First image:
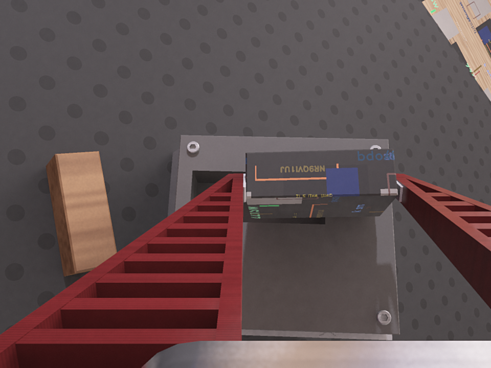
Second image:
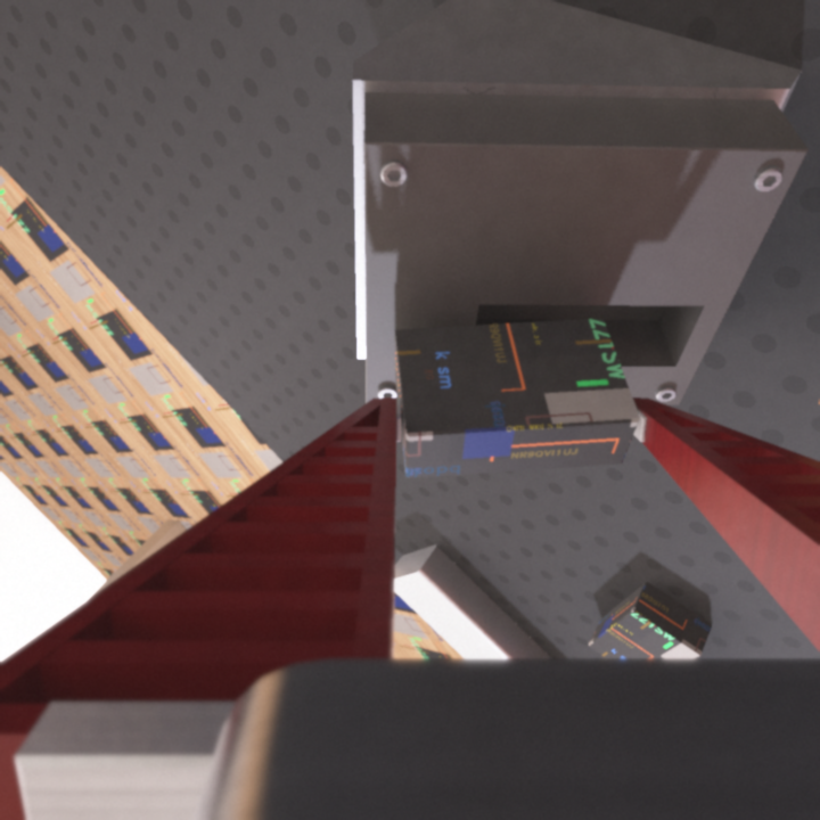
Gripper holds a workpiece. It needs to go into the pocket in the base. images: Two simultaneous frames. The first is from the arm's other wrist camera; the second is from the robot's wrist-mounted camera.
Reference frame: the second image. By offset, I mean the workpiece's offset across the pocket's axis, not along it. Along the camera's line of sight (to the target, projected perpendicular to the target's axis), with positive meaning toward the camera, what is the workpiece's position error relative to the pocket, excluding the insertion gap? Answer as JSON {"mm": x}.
{"mm": 7}
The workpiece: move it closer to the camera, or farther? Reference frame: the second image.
Farther
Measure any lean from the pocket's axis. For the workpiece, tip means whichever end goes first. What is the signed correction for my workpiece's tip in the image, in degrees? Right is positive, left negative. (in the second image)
3°
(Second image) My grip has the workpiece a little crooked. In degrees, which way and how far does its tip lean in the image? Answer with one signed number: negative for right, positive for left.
3°
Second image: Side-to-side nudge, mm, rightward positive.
19 mm
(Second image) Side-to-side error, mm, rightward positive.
-19 mm
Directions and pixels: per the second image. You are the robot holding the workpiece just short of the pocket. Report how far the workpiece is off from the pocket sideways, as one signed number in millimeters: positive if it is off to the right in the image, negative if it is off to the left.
-19 mm
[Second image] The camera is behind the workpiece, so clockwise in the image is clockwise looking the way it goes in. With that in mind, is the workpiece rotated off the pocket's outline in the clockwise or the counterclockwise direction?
It's rotated off in the counterclockwise direction.
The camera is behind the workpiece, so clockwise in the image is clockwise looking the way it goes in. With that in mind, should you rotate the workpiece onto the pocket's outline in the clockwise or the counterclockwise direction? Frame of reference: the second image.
Rotate it in the clockwise direction.
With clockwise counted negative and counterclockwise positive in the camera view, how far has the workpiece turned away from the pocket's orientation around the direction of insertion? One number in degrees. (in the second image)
+2°
